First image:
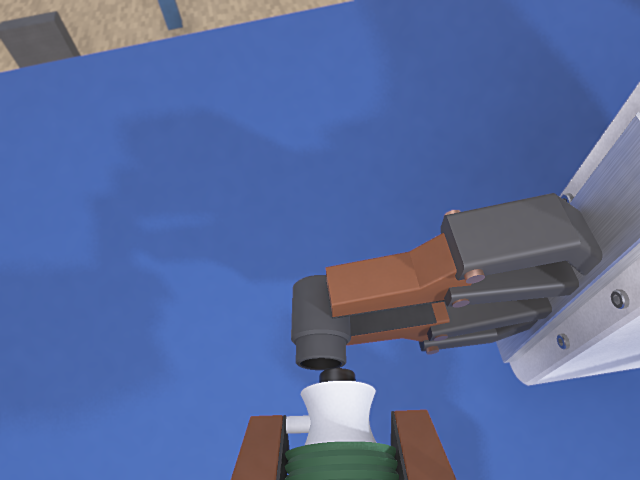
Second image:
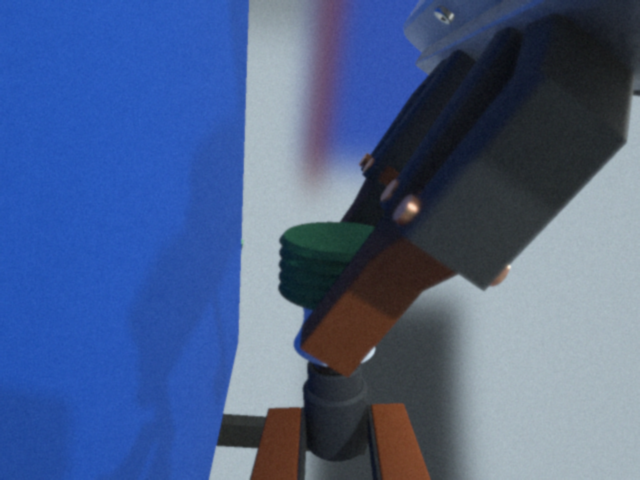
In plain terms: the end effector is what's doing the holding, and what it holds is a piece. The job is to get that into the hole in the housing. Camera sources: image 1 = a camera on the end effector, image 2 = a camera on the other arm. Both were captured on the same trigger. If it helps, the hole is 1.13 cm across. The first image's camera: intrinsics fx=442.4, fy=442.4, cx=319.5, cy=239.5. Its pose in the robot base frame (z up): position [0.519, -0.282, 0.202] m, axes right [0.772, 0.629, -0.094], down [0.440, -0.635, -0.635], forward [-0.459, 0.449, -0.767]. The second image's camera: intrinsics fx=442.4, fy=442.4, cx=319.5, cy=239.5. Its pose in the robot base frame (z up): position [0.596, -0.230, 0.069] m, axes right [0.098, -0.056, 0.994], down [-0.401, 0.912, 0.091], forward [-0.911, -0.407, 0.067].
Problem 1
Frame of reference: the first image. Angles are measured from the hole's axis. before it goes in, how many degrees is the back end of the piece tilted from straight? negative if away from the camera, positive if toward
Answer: +5°
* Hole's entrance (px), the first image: (320, 364)
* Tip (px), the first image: (337, 374)
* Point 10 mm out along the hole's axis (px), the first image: (321, 401)
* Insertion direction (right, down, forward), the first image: [0.00, -0.86, 0.52]
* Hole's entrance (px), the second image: (333, 363)
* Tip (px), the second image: (332, 362)
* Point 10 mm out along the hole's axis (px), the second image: (332, 328)
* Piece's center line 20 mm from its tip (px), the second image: (337, 289)
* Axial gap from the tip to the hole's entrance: 2.8 mm
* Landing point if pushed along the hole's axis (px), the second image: (333, 372)
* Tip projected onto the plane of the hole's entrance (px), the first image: (336, 364)
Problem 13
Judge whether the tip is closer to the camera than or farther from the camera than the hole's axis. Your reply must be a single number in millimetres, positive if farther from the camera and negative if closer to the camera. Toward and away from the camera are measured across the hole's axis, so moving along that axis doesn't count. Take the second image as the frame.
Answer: -4.5
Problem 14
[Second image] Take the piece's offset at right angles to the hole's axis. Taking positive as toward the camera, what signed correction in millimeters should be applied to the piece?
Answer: -4.5 mm
